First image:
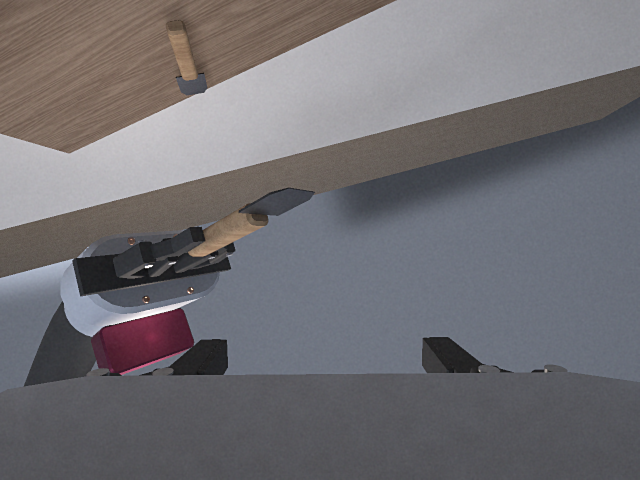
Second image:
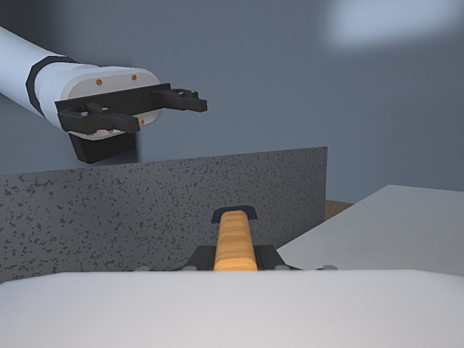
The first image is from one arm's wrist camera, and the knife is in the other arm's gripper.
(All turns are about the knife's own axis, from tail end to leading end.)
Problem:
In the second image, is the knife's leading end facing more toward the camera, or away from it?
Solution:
Away

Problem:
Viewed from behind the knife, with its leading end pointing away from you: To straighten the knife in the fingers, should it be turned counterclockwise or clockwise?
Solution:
Clockwise

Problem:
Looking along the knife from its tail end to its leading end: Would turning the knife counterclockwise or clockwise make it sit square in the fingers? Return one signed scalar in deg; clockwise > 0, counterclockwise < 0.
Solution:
5

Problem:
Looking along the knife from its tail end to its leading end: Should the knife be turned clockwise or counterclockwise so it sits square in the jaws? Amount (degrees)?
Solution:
5° clockwise
